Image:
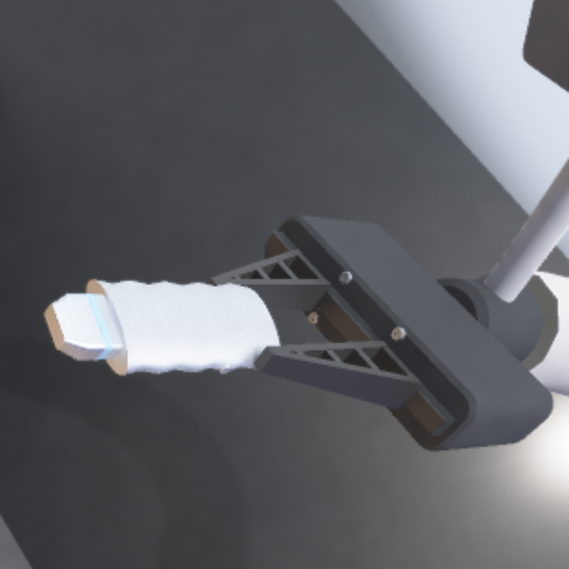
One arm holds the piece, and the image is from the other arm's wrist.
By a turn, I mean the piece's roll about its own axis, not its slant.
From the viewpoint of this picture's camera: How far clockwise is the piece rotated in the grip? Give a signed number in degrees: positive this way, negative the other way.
15.6
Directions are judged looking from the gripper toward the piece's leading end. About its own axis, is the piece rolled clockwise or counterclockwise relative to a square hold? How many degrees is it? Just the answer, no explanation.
counterclockwise, 15.6°
